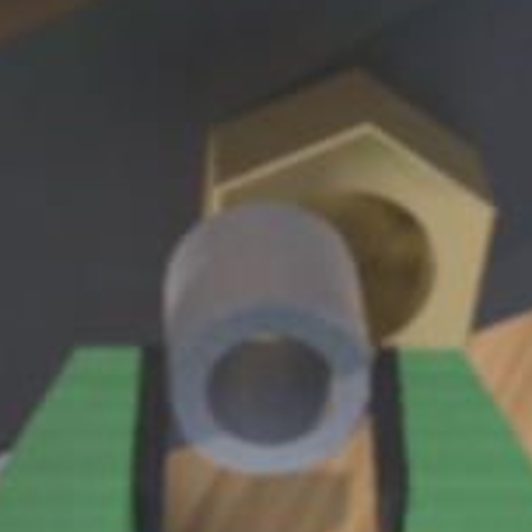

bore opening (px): [346, 273]
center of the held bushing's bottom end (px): [261, 287]
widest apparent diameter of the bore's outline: 182 px
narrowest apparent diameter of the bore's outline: 158 px
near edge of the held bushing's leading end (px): [249, 202]
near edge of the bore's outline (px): [336, 191]
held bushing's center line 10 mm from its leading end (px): [267, 351]
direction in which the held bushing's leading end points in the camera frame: [-0.05, -0.57, 0.82]
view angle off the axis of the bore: 29.4 degrees
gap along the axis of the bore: 9.5 mm
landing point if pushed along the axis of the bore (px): [256, 233]
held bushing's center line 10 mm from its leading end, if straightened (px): [267, 351]
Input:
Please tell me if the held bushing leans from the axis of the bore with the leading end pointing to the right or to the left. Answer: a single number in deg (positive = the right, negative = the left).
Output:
0.0
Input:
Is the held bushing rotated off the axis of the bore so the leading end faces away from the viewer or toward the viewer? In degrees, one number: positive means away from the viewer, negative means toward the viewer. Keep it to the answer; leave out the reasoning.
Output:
0.0
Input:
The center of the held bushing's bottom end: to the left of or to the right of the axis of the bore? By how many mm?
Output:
left, 7.2 mm
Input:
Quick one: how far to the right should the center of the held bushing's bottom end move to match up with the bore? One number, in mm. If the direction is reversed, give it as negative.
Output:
7.2
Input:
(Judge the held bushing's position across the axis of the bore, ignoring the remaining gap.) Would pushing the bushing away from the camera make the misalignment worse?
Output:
No
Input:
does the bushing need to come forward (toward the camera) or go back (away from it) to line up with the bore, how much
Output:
back, 5.1 mm
